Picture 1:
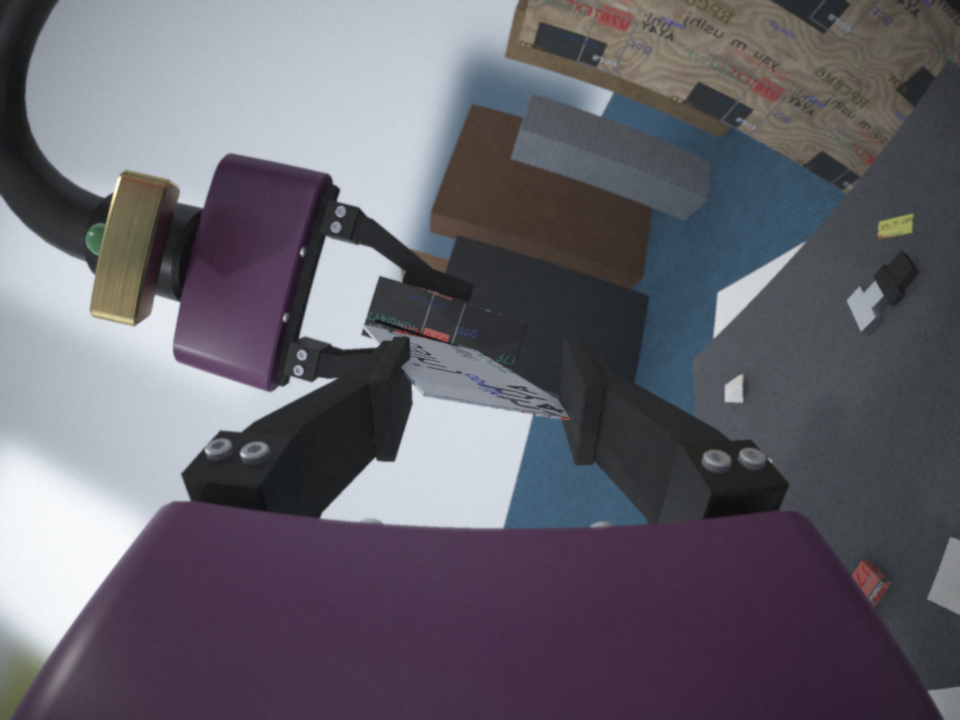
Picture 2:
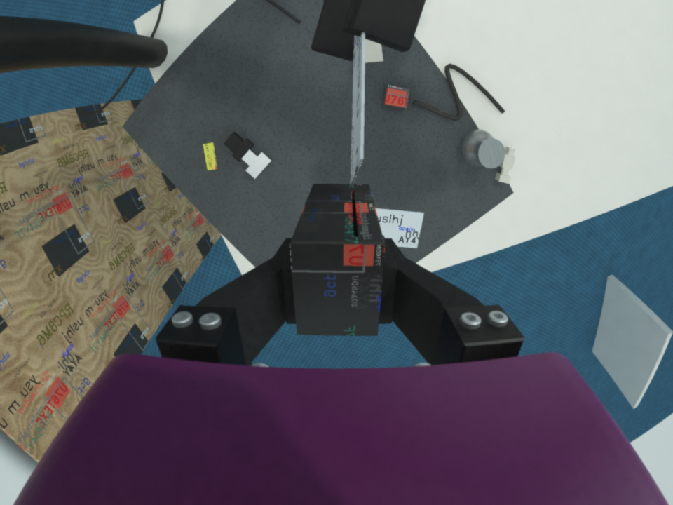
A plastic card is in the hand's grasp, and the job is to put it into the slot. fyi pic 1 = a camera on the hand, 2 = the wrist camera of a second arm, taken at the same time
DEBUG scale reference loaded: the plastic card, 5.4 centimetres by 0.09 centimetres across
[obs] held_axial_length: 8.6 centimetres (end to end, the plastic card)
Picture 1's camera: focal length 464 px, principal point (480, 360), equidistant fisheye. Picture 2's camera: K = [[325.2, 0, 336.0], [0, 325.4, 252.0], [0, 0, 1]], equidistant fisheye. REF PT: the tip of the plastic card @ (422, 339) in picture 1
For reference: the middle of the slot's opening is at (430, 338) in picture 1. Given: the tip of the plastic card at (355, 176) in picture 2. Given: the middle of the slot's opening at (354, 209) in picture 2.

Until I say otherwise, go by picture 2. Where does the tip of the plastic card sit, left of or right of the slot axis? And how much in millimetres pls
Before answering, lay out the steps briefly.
Tip at (355, 176), slot at (354, 209)
Gap along the axis ≈ 13.7 mm
Pushed straight in, it lands at (354, 211)
Its miss has a component of 0.5 px right
Scale that way ≈ 2.59 px/mm
Offset = 0.5 / 2.59 = 0.2 mm
Answer: 0.2 mm right

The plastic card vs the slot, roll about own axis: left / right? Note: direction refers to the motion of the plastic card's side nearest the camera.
right

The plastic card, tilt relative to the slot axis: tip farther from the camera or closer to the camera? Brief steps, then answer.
If it were straight, the plastic card would be seen about 77° from end-on
It's seen about 101° from end-on
Its back end leans 101 - 77 = 24° farther from the camera, so its tip points closer to the camera
Answer: closer

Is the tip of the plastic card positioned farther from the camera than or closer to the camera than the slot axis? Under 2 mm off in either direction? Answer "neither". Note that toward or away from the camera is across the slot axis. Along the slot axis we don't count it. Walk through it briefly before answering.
Tip at (355, 176), slot at (354, 209)
Gap along the axis ≈ 13.7 mm
Pushed straight in, it lands at (354, 211)
Its miss has a component of 2.3 px closer to the camera
Scale that way ≈ 0.82 px/mm
Offset = 2.3 / 0.82 = 2.8 mm
Answer: closer

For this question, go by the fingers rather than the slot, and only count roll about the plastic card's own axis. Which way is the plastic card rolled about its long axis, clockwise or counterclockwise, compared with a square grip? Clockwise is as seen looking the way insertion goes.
clockwise
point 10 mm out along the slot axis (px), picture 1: (429, 340)
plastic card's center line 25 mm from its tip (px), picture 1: (441, 353)
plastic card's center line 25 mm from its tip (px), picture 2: (356, 113)
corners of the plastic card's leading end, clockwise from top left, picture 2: (359, 160), (362, 160), (352, 187), (350, 187)
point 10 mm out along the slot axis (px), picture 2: (354, 184)
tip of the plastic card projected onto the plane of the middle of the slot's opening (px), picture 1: (424, 336)

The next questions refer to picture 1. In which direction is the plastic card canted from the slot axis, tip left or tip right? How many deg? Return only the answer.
22 deg left

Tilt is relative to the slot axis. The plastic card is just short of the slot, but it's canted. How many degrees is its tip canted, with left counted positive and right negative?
+22°
